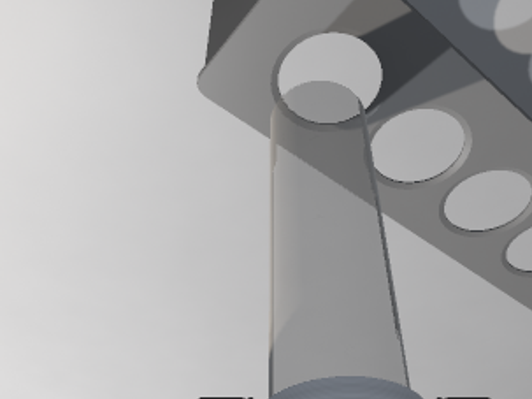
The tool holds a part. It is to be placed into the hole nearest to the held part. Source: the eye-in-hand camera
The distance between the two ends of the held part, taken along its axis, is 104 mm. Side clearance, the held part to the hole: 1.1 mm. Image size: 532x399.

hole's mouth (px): (330, 83)
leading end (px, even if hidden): (317, 122)
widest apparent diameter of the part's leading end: 86 px
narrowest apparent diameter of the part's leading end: 74 px
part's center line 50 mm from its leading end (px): (328, 253)
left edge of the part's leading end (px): (275, 126)
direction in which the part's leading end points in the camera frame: [-0.01, -0.78, 0.63]

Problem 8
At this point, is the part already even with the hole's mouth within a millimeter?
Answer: no
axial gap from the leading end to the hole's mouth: 8.2 mm
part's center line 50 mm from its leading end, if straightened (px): (325, 261)
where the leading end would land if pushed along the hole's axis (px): (316, 103)

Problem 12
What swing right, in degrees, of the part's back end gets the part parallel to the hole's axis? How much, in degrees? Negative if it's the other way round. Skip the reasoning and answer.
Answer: -1

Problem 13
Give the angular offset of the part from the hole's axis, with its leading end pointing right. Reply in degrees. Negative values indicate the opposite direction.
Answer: -1

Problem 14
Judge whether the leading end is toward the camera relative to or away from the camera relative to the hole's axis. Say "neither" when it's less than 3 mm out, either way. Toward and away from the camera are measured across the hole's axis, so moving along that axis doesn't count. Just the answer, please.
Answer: away

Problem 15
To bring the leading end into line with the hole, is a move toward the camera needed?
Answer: yes

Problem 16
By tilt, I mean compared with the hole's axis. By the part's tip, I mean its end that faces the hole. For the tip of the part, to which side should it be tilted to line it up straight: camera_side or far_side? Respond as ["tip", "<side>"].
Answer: ["tip", "camera_side"]
